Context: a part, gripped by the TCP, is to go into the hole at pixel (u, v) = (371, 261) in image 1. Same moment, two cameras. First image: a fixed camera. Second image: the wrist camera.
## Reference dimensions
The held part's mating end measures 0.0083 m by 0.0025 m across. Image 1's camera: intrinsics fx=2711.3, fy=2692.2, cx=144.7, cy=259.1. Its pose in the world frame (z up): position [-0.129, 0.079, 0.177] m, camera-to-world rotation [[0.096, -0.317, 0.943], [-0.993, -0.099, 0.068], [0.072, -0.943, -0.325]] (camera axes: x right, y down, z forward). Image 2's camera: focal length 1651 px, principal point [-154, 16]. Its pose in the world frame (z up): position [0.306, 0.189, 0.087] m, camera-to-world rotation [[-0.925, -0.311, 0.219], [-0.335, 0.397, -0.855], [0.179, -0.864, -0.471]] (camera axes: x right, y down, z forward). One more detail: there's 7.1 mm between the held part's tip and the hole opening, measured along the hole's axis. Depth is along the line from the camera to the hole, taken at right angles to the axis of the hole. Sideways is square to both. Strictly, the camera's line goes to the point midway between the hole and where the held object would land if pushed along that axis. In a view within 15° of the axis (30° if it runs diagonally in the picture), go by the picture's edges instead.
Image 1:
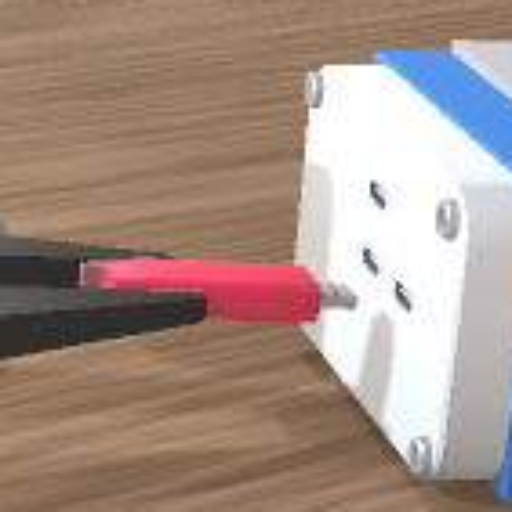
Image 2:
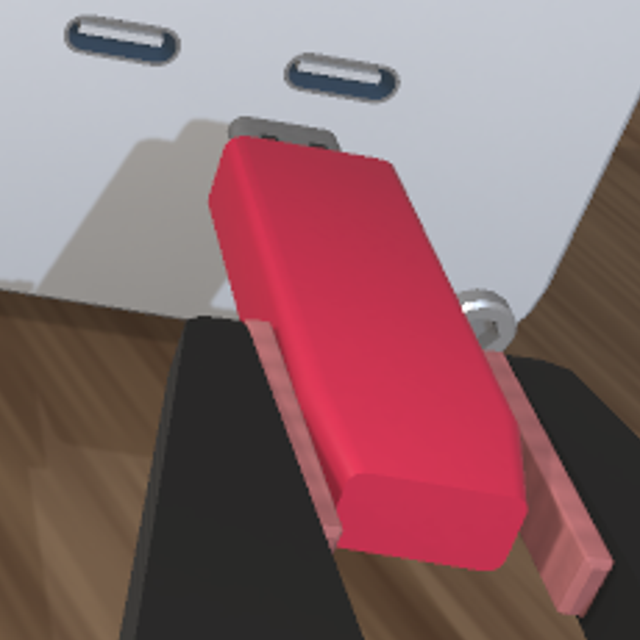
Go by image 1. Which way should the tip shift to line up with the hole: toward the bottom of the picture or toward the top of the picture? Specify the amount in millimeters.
Up, 6.0 mm

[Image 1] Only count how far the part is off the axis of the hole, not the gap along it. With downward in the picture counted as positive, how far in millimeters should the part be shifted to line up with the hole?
-6.0 mm

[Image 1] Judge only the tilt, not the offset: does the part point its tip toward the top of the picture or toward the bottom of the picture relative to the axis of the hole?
Down

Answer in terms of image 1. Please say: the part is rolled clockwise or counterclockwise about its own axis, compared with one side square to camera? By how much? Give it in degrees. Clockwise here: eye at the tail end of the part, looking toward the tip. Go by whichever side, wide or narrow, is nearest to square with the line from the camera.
Unclear from this view: probably between 37° clockwise and 2° clockwise. A closer look or another angle would help.

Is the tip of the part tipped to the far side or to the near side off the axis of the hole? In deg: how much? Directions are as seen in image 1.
Near side, 1°

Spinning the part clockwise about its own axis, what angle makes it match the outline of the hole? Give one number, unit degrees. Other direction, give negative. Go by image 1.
1

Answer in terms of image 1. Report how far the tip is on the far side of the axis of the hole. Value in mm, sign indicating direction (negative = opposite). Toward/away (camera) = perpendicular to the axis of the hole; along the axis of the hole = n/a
-10.6

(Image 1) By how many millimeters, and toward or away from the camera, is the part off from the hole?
10.6 mm toward the camera.
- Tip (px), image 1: [351, 296]
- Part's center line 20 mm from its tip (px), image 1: [235, 291]
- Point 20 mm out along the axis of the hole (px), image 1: [259, 261]
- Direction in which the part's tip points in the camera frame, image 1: [0.98, 0.05, 0.21]
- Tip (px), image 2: [281, 135]
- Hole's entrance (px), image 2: [122, 40]
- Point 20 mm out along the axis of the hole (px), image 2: [158, 184]
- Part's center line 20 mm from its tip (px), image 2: [338, 288]
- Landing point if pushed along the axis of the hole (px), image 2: [262, 87]
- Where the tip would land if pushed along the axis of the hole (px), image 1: [391, 295]
